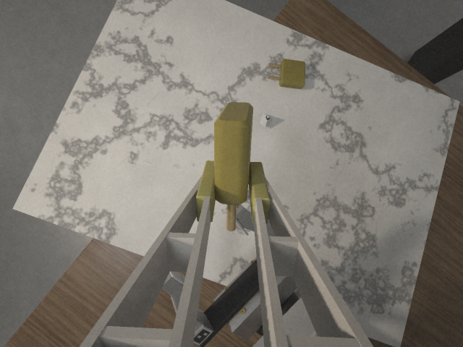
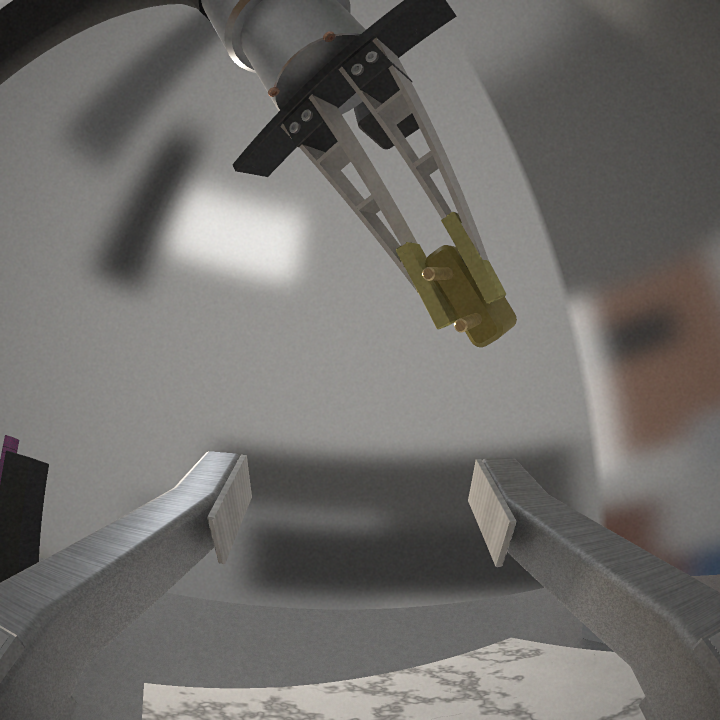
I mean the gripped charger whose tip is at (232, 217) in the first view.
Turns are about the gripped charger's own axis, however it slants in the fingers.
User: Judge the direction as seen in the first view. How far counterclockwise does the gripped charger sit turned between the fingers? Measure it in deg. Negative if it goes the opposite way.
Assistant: -4.7
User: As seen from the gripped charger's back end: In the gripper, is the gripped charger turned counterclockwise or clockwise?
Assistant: clockwise
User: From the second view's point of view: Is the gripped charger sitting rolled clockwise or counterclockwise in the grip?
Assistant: counterclockwise
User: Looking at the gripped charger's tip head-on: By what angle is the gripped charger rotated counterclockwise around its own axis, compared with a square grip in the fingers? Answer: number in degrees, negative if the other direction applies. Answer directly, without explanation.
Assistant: +4.7
